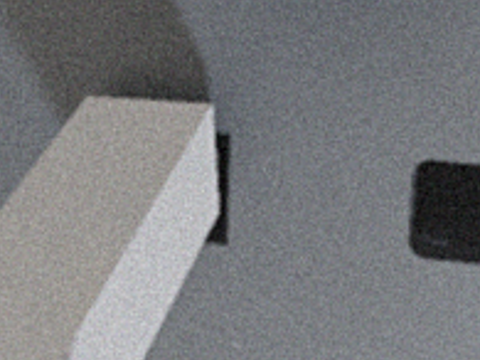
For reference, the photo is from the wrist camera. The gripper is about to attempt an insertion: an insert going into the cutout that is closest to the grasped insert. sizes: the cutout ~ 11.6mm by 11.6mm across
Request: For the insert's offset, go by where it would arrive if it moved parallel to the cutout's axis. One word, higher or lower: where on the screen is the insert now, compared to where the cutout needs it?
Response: higher

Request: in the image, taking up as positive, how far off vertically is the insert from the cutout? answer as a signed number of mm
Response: +4 mm

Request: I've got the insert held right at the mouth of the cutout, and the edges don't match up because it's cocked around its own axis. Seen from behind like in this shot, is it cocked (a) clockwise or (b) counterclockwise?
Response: b

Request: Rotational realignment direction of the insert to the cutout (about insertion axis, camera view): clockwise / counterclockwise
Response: clockwise

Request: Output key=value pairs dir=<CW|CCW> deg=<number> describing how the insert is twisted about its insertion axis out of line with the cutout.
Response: dir=CCW deg=2

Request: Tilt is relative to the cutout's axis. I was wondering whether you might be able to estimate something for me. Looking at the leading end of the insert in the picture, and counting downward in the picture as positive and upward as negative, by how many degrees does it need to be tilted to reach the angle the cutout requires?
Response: +6°
